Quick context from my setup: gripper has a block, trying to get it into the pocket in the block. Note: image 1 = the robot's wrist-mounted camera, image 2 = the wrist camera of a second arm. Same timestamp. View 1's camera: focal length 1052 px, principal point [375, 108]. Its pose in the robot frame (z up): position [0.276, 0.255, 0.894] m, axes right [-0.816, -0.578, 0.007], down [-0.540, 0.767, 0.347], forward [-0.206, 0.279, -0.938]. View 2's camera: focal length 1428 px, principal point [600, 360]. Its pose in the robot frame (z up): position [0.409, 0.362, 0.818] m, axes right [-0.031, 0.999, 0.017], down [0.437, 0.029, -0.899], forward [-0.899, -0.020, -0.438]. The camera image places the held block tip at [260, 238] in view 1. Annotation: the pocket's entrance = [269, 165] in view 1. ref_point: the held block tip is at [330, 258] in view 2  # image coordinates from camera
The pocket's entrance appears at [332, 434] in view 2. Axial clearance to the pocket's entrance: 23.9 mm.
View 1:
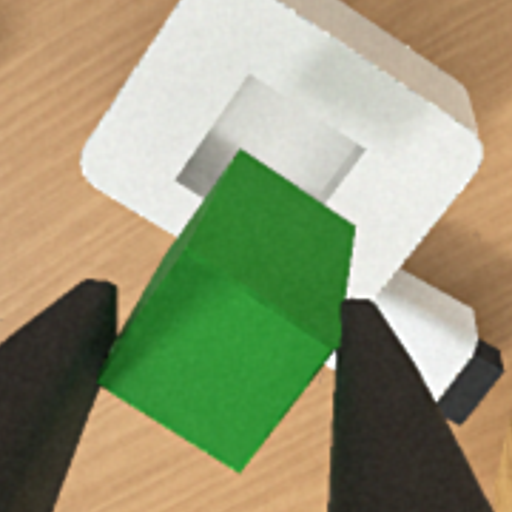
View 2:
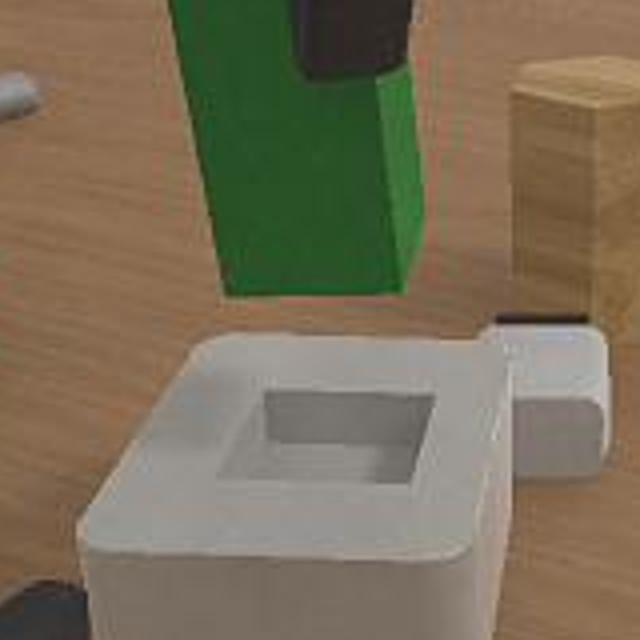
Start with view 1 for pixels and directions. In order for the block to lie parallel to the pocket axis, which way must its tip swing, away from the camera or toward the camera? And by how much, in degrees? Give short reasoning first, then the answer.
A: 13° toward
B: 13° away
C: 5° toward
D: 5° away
Tip at [260, 238]
30 mm back along its center line: [226, 330]
If it were straight, that would be at [237, 350]
The difference has a component of 16.8 px toward the camera
At about 6.91 px/mm, that's 16.8 / 6.91 = 2.4 mm
Its tail end leans asin(2.4 / 30) = 5° that way, so its tip points away from the camera
Answer: C

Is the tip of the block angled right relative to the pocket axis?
yes

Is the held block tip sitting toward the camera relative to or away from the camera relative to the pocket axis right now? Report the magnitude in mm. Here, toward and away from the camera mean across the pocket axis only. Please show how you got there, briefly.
View 1: tip at [260, 238], pocket at [269, 165]
View 2: tip at [330, 258], pocket at [332, 434]
Let g be the gap along the axis, d the offset away from view 1's camera, and s the offset to the right in view 1
s ≈ 1.0 mm
In view 1 it looks 11.2 mm out along the axis: 0.41 g + 0.91 d - 0.01 s = 11.2
In view 2 it looks 21.6 mm out along the axis: 0.88 g + 0.08 d + 0.47 s = 21.6
Solving: g = 23.9 mm, d = 1.6 mm
Answer: away, 1.6 mm

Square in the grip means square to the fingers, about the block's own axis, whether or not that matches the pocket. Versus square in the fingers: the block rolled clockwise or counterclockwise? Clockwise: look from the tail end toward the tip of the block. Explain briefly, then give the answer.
Across its tip, its midline runs from [206, 202] to [314, 274]
Square in the fingers, that would run from [195, 232] to [325, 244]
So it's rolled about 30° clockwise
Answer: clockwise
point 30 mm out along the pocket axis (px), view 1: [251, 247]
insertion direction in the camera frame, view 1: [-0.01, -0.35, 0.94]
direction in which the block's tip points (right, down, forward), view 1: [0.04, -0.26, 0.97]
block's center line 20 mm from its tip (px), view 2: [307, 103]
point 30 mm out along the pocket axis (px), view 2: [315, 215]
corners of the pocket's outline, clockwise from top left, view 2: [262, 389], [436, 394], [410, 484], [214, 478]
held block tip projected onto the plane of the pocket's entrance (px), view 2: [342, 428]
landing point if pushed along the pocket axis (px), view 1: [273, 174]
